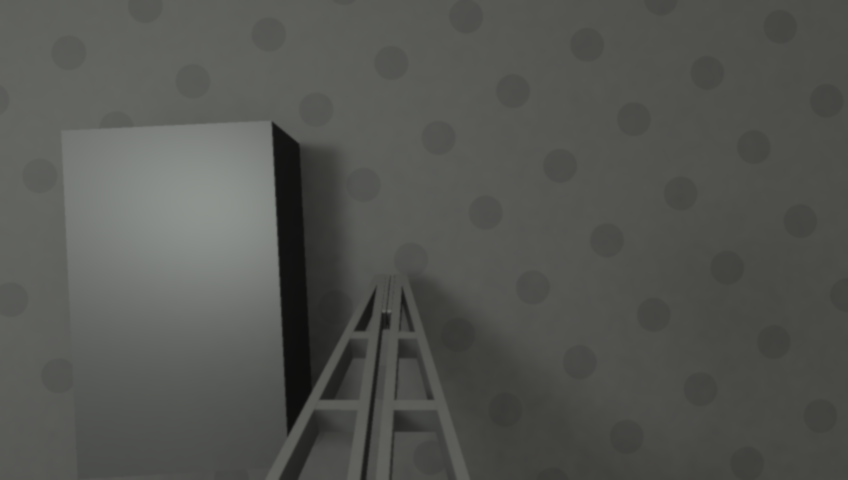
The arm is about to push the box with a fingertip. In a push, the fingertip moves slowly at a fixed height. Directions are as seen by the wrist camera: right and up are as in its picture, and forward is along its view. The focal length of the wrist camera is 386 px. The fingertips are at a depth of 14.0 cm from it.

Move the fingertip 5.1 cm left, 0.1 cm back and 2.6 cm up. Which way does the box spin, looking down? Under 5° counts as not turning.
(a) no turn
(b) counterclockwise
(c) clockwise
b

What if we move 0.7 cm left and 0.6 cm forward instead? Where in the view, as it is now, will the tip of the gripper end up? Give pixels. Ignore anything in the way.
[374, 281]

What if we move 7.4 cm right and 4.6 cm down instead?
[596, 409]
